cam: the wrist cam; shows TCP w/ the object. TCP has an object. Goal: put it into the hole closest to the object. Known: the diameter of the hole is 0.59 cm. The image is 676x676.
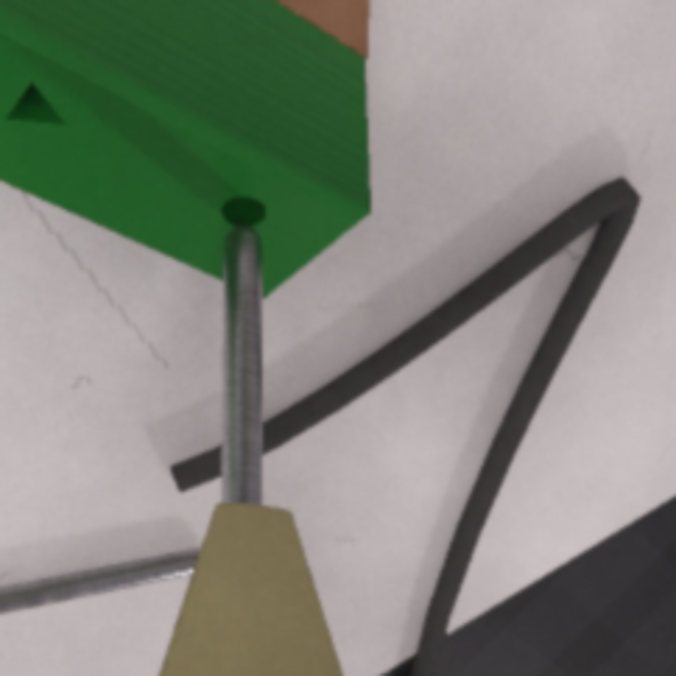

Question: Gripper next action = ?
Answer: It's lined up and straight, so guide it straight in.
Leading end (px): (243,229)
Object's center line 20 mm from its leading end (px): (242,362)
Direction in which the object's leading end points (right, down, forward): [-0.01, -0.93, 0.36]
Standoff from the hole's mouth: 2 mm
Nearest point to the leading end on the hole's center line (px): (243,227)
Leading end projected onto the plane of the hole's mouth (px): (243,214)
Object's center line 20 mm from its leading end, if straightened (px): (241,361)
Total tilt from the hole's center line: 0°
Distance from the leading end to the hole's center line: 0 mm
